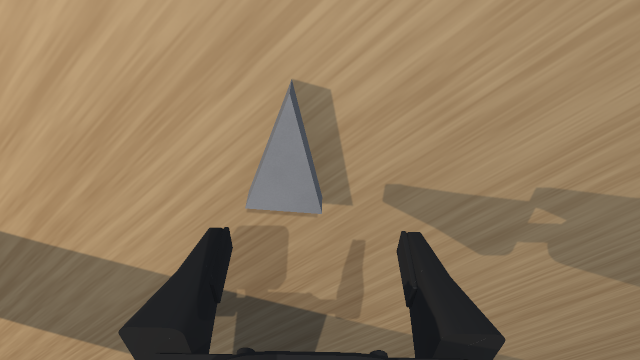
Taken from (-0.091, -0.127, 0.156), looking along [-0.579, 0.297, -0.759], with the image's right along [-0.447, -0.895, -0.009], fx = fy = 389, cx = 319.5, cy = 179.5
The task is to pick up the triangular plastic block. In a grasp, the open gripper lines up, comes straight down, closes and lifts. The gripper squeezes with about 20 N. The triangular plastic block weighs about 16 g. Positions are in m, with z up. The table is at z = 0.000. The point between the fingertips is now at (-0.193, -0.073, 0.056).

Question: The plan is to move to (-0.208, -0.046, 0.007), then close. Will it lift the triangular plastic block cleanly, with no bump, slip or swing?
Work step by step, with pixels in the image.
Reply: Open fingertips: (222, 196) and (345, 199)
Their height above the table: 0.007 m
Way in: clear.
The fingers overlap it by 0.006 m from their tips.
Width at the pads: 0.039 m
Once gripped, the pads press on it head-on.
Weight: about 16 g
Center of mass: (286, 169), 0.020 m horizontally from the middle of where it's gripped
The pads can hold that.
Answer: Yes
